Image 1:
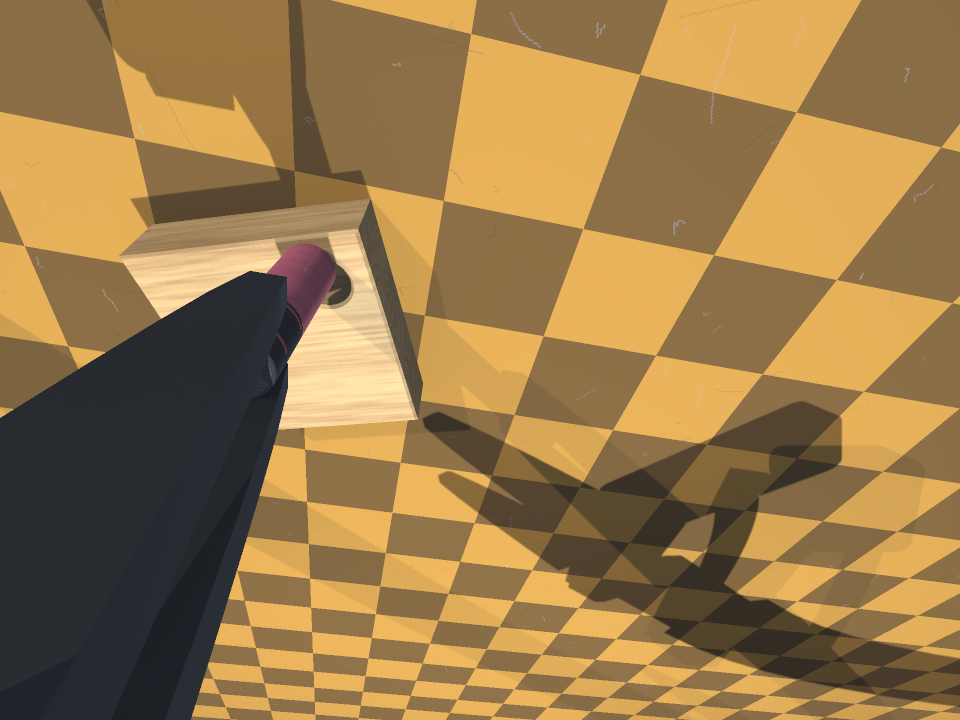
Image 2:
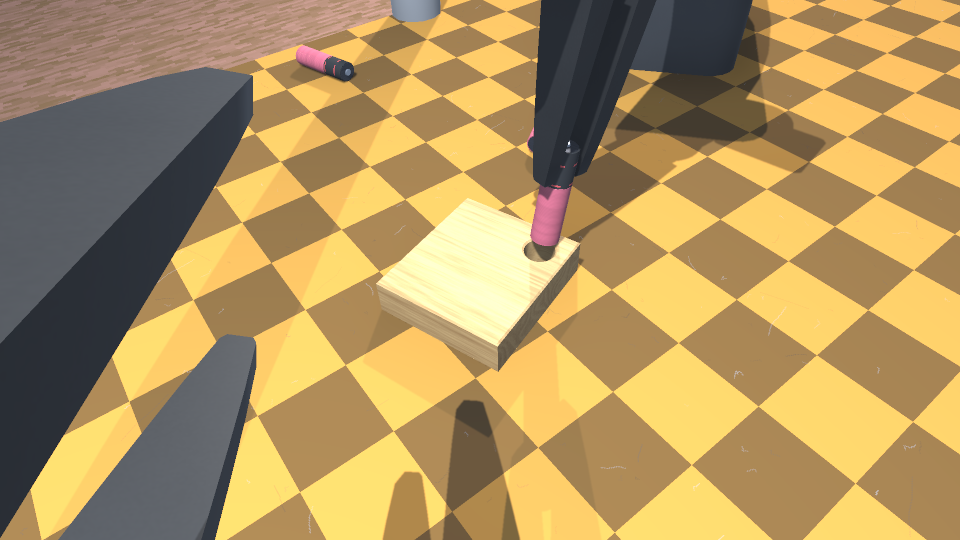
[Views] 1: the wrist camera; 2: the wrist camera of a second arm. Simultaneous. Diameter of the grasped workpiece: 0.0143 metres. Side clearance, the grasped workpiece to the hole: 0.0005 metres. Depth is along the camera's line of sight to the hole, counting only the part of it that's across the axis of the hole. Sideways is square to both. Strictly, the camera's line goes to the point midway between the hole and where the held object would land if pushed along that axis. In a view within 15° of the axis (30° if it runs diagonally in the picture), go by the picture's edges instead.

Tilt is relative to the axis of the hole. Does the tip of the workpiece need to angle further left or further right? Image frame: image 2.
Further right
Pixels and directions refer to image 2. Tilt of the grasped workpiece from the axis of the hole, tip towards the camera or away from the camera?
Towards
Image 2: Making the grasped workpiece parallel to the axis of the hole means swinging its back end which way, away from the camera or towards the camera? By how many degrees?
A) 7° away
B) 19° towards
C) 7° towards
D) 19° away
C
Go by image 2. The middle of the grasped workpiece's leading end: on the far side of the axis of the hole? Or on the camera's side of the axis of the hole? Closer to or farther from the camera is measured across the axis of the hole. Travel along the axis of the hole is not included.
Far side
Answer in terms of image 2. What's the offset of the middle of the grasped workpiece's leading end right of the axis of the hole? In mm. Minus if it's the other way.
2
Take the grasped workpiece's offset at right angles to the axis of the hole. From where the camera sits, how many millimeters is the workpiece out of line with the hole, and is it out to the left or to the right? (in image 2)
2 mm, to the right
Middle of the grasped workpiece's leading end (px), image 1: (309, 268)
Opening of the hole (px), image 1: (323, 284)
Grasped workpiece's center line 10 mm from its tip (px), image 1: (298, 283)
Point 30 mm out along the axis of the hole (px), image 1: (291, 355)
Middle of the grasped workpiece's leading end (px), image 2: (544, 237)
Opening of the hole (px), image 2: (539, 249)
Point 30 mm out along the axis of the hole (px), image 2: (541, 200)
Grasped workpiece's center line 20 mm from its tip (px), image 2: (552, 203)
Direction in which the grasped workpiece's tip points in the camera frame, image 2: [-0.11, 0.77, 0.63]
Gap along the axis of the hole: 2 mm
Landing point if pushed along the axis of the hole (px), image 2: (544, 240)
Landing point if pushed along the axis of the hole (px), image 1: (311, 264)
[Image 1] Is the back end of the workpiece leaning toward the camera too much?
Yes
